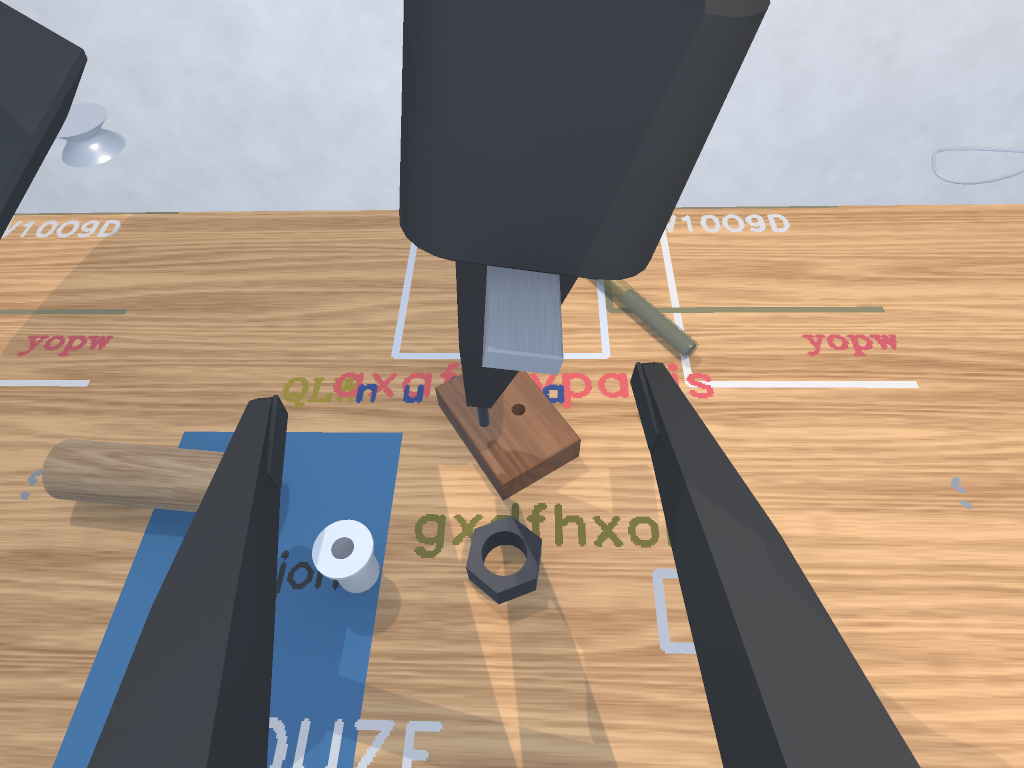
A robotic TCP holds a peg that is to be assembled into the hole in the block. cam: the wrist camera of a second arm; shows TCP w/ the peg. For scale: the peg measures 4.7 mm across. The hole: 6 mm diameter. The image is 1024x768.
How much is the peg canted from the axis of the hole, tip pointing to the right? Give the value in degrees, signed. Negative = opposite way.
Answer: 0.0
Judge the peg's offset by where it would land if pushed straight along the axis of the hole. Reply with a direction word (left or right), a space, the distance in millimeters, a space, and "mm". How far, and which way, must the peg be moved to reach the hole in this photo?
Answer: right 14.5 mm
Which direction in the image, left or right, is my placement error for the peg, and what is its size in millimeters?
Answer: Left, 14.5 mm
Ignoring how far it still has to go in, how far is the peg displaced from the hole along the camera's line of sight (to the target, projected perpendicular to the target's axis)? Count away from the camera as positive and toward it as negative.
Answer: -11.2 mm
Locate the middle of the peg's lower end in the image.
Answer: (484, 422)
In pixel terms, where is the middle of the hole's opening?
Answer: (518, 409)
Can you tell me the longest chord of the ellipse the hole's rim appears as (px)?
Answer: 14 px
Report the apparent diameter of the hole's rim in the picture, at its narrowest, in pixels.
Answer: 12 px
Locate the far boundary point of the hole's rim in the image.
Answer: (517, 403)
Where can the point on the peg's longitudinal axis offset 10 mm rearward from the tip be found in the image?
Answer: (482, 408)
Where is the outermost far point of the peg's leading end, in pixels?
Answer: (484, 417)
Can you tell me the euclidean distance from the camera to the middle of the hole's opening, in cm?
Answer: 26.1 cm
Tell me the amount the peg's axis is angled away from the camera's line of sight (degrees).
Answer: 32.6°
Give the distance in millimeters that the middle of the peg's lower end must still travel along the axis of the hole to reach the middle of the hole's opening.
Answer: 9.7 mm
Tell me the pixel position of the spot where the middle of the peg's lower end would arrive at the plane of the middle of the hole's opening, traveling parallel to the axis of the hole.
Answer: (485, 435)
